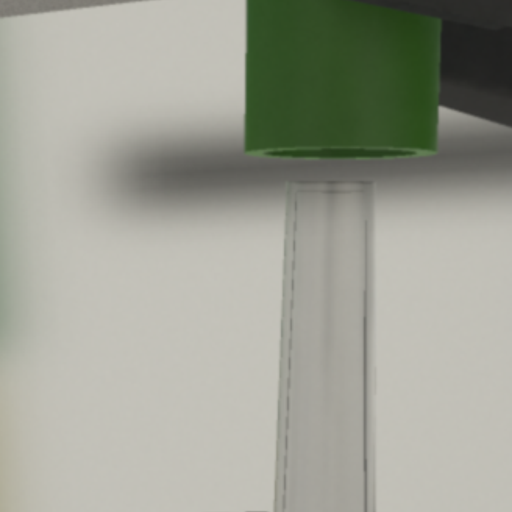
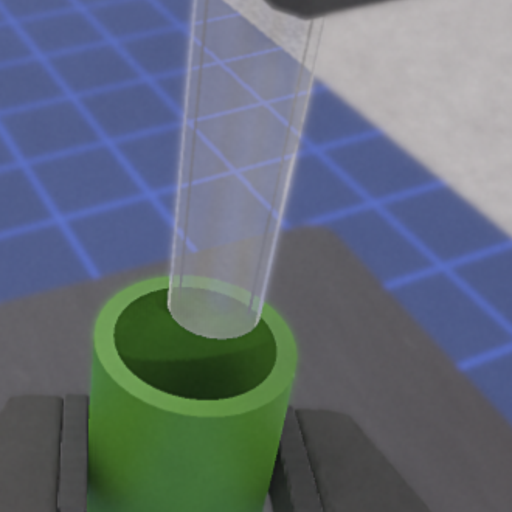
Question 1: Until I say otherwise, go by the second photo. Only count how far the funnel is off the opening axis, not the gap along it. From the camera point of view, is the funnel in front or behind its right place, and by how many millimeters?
Behind, 1.5 mm
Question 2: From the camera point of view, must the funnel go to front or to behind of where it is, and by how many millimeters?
To front, 1.5 mm
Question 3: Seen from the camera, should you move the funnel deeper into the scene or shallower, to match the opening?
Shallower
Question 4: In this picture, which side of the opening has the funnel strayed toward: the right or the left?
It has strayed toward the right.
